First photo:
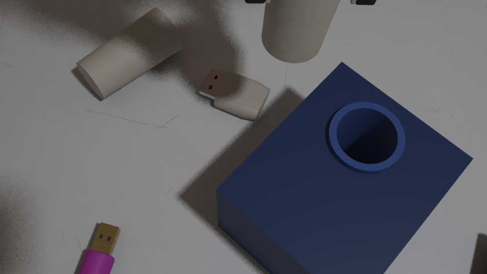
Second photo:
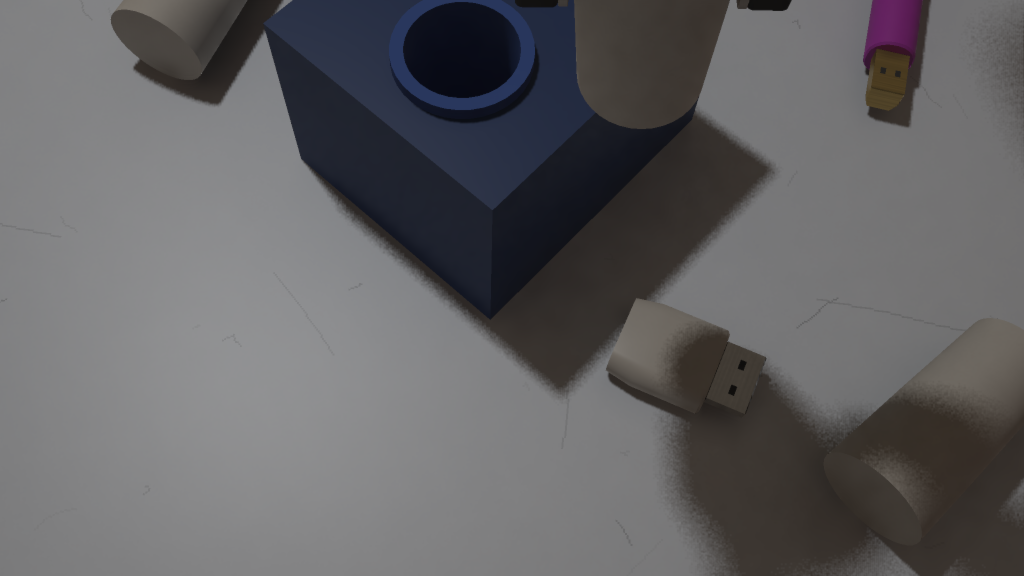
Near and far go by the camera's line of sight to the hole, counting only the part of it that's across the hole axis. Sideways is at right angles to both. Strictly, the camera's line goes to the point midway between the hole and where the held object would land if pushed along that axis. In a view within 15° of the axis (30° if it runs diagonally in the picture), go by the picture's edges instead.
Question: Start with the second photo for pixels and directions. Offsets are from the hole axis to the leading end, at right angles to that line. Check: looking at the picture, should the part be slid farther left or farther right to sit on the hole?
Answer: Farther left

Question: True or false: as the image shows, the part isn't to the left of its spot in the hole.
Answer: True

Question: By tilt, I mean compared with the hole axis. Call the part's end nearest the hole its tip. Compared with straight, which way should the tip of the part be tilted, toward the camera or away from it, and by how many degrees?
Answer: Toward the camera, 4°

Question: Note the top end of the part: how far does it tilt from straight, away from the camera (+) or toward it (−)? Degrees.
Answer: -4°

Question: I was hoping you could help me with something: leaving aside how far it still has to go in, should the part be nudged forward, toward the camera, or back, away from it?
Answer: back

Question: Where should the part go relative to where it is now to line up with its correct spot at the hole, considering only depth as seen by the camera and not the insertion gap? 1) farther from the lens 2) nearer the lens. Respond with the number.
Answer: 1

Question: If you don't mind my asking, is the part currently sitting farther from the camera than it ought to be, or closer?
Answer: closer

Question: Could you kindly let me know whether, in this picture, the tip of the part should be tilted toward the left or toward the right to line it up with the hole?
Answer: The tip should be tilted toward the left.
